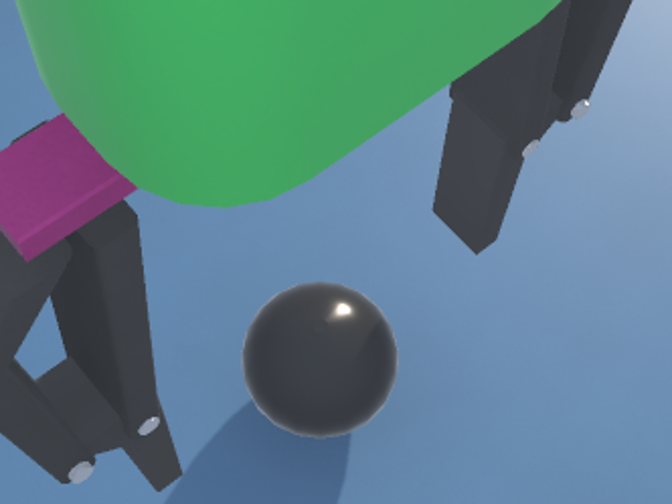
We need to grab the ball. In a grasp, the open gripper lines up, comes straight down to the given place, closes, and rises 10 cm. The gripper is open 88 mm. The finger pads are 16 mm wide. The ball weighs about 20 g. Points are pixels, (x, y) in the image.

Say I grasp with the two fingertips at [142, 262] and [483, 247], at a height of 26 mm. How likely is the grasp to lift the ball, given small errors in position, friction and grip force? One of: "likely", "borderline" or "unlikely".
unlikely
